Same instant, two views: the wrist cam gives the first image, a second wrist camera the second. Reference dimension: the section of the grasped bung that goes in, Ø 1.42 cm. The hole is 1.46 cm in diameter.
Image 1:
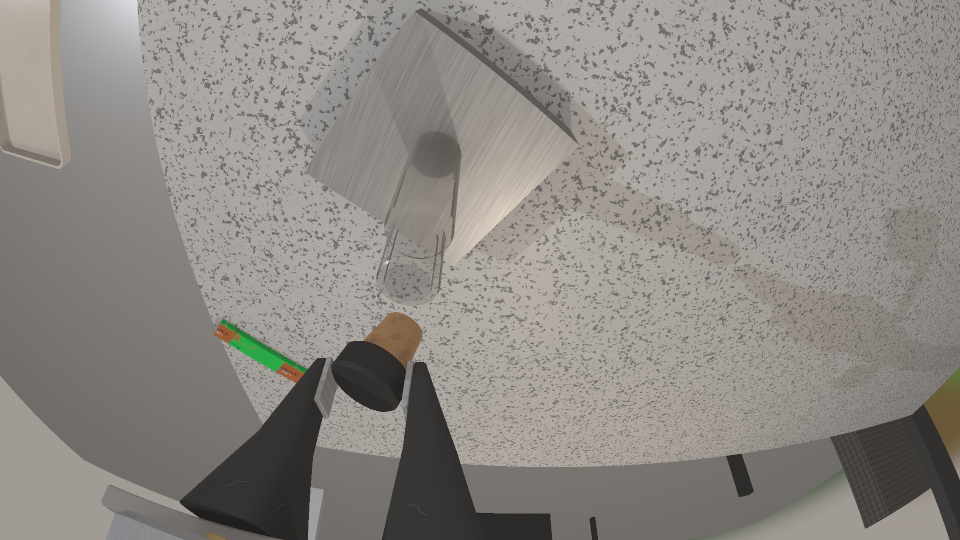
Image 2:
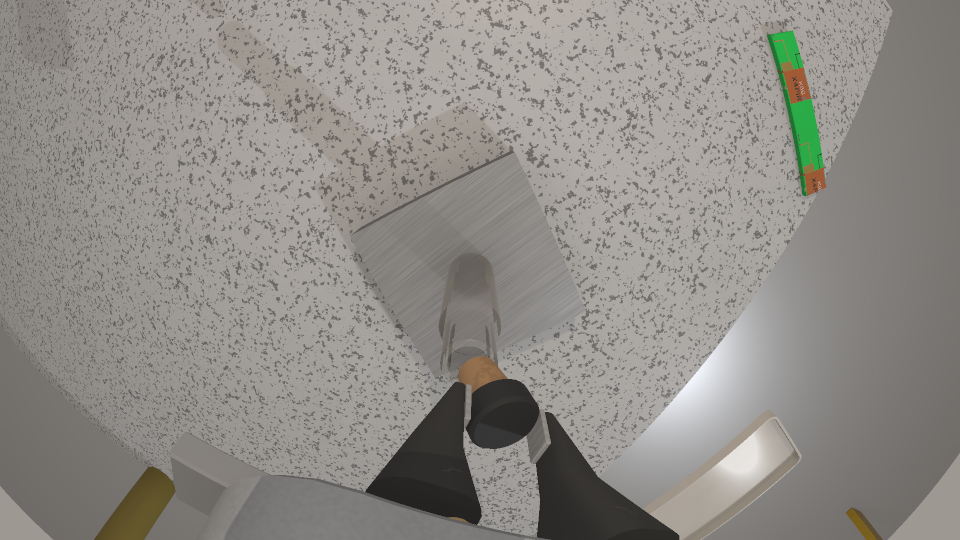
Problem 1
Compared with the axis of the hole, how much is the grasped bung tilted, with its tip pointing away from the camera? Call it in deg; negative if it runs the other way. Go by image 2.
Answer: -9

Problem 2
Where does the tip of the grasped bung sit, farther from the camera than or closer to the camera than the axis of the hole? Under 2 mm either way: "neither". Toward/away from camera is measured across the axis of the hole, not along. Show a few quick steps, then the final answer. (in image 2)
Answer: Image 2: tip at (476, 371), hole at (469, 365)
Image 1: tip at (404, 327), hole at (407, 283)
Let g be the gap along the axis, d the offset away from image 2's camera, and s the offset to the right in image 2
s ≈ 2.5 mm
In image 2 it looks 1.9 mm out along the axis: 0.52 g + 0.85 d - 0.01 s = 1.9
In image 1 it looks 12.5 mm out along the axis: 0.68 g - 0.58 d + 0.45 s = 12.5
Solving: g = 12.3 mm, d = -5.2 mm
Final answer: Closer
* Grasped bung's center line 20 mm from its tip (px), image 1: (368, 380)
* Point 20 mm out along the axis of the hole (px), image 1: (398, 334)
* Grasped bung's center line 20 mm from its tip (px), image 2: (501, 417)
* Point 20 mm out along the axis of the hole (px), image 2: (468, 401)
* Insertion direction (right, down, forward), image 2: [-0.01, -0.31, 0.95]
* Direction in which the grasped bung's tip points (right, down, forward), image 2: [-0.34, -0.43, 0.84]
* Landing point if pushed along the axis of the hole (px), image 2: (476, 351)
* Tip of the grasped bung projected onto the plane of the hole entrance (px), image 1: (409, 297)

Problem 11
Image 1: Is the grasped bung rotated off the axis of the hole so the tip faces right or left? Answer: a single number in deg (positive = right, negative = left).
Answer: +20
